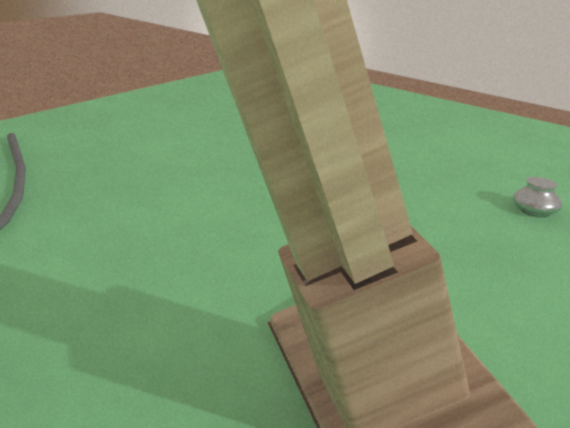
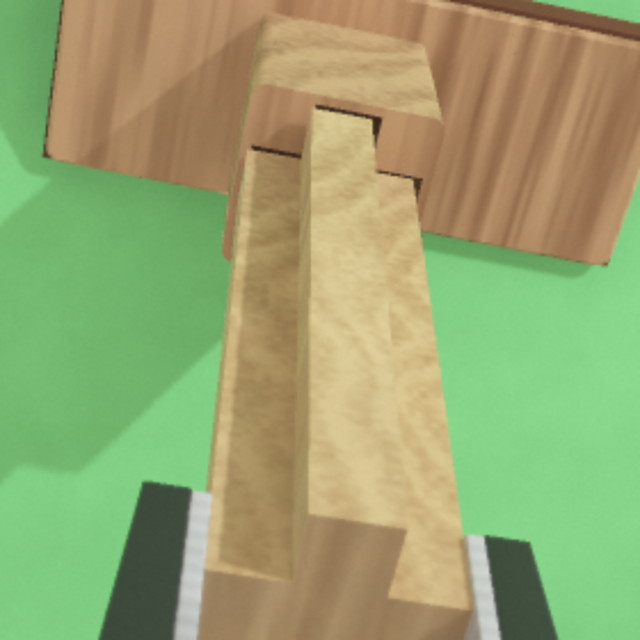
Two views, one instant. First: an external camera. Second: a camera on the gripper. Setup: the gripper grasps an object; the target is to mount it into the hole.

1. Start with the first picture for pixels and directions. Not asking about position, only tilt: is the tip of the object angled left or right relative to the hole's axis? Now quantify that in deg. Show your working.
Tip at [353, 248]
50 mm back along its center line: [297, 80]
If it were straight, that would be at [305, 77]
The difference has a component of 8.4 px left
At about 4.16 px/mm, that's 8.4 / 4.16 = 2.0 mm
Its back end leans asin(2.0 / 50) = 2° that way, so its tip points right
So: Right, 2°

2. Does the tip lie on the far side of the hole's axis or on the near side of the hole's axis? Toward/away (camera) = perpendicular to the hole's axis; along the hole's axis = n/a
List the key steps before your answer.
The first picture: tip at [353, 248], hole at [354, 253]
The second picture: tip at [324, 191], hole at [330, 192]
Let g be the gap along the axis, d the offset away from the first picture's camera, and s the offset to the right in the first picture
s ≈ 0.1 mm
In the first picture it looks 1.3 mm out along the axis: 0.85 g + 0.52 d = 1.3
In the second picture it looks -1.1 mm across the axis (right is positive): -0.89 d + 0.45 s = -1.1
Solving: g = 0.7 mm, d = 1.3 mm
So: Far side

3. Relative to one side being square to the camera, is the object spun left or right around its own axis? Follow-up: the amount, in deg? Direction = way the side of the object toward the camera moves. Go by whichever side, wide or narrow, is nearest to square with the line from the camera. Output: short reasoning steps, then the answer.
Across its tip, its midline runs from [301, 271] to [404, 225]
Square to the camera, that would run from [299, 266] to [408, 230]
So it's rolled about 12° right
So: Right, 12°
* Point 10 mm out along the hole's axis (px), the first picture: [345, 222]
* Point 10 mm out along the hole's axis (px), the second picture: [331, 213]
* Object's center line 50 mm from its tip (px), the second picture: [326, 326]
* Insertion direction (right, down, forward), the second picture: [0.00, -0.50, 0.86]
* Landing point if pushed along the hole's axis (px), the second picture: [324, 189]
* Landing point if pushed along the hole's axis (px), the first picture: [353, 250]

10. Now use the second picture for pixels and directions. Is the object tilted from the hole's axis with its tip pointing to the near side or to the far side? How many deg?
Near side, 2°

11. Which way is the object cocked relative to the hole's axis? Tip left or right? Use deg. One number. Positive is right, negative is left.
0

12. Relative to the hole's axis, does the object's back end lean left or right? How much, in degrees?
0°
